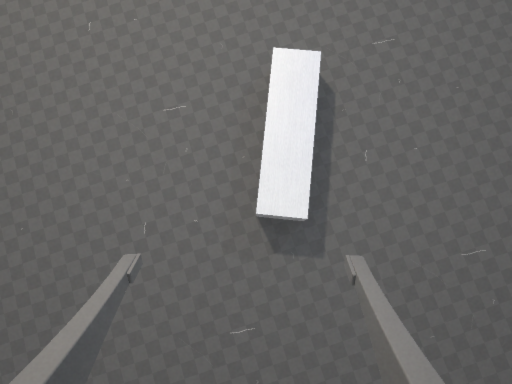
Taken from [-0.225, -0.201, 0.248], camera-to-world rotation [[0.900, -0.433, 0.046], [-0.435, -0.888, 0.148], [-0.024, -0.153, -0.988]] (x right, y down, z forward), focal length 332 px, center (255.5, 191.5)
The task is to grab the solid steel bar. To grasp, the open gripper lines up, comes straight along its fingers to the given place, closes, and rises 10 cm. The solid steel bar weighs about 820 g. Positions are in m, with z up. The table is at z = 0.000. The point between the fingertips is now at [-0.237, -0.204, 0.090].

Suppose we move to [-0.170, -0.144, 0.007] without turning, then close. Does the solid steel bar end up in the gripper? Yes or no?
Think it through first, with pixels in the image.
Open fingertips: [232, 141] and [359, 140]
Their height above the table: 0.007 m
Way in: clear.
The fingers overlap it by 0.024 m from their tips.
Width at the pads: 0.034 m
Once gripped, the pads press on it head-on.
Weight: about 820 g
Center of mass: [288, 135]
The pads can hold that.
Answer: Yes

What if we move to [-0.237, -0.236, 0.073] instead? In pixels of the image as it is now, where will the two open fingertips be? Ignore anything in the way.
[178, 314] and [367, 316]

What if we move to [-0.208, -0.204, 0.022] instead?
[217, 234] and [359, 235]
